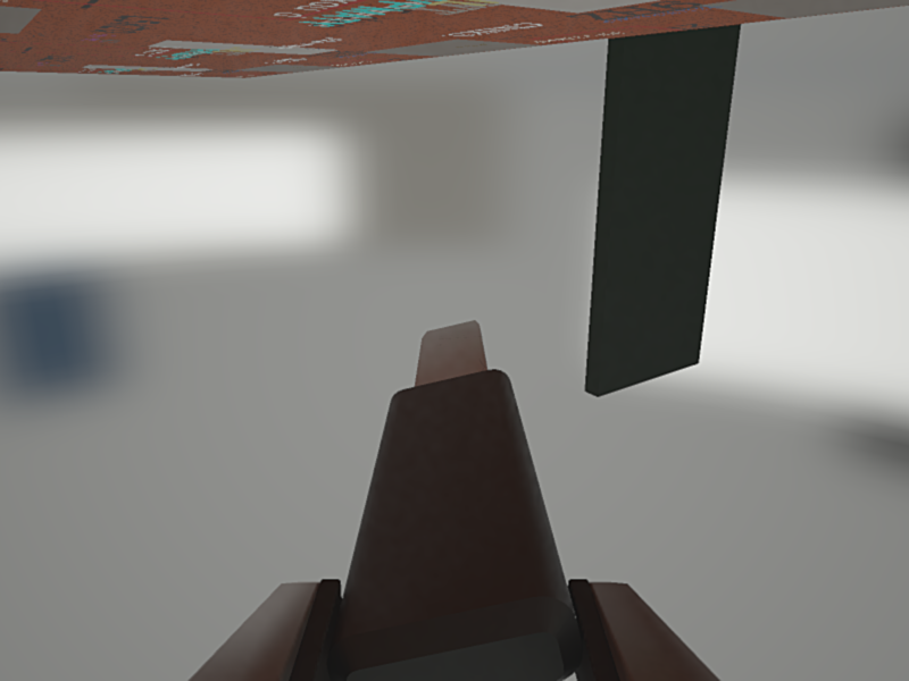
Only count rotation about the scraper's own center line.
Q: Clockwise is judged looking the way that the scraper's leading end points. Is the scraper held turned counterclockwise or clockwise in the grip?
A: counterclockwise
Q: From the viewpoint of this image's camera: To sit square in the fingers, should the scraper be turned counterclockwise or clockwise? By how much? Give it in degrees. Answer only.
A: clockwise, 13°
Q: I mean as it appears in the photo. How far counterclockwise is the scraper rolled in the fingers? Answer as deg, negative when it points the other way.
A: 13
